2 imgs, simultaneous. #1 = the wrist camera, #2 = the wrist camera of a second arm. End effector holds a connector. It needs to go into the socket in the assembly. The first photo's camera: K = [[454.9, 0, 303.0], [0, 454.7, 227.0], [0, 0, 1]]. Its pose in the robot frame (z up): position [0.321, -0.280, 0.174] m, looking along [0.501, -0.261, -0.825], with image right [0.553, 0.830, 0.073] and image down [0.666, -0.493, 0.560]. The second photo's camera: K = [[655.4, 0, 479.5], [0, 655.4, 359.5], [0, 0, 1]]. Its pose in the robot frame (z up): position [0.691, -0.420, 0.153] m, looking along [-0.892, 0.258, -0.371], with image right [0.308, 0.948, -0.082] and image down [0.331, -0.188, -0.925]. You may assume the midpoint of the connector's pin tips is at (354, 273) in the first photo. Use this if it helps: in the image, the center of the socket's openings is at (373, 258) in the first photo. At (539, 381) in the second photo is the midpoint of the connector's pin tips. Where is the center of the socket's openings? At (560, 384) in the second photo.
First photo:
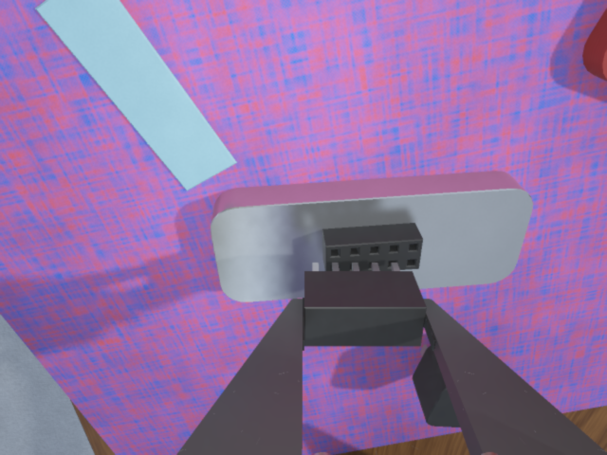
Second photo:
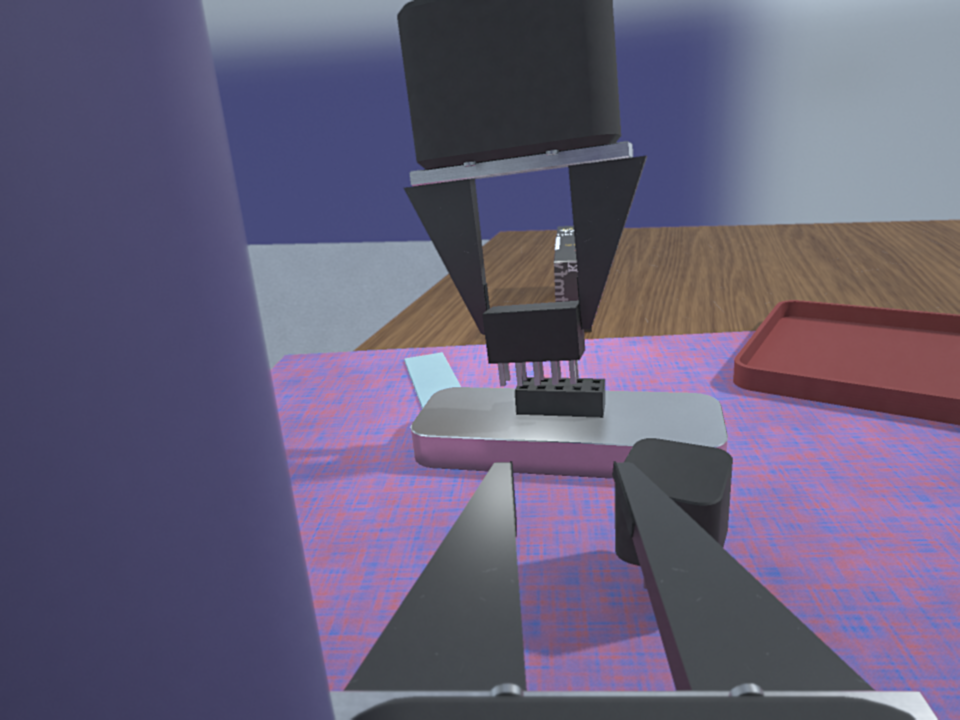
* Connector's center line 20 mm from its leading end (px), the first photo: (359, 302)
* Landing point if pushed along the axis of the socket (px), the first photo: (353, 268)
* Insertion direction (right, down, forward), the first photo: [-0.07, -0.56, 0.83]
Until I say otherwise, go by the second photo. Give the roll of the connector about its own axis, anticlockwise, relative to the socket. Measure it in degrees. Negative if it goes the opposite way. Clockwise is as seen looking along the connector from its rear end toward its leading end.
-2
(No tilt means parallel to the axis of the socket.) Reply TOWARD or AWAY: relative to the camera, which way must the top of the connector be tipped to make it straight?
TOWARD
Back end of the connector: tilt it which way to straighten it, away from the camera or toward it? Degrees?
Toward the camera, 8°
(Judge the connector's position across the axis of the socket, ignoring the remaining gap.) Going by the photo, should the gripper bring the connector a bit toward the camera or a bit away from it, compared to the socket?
A bit away from the camera, 3.3 mm.
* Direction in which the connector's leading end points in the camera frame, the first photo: [0.00, -0.45, 0.89]
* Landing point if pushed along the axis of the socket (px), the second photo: (539, 388)
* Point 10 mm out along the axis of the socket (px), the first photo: (379, 274)
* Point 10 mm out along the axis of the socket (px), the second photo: (559, 363)
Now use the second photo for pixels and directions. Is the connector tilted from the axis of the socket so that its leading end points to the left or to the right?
Right
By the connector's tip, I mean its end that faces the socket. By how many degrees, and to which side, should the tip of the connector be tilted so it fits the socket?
3° to the left
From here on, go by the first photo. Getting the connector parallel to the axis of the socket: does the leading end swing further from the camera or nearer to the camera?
Nearer
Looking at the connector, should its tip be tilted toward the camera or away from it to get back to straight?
toward
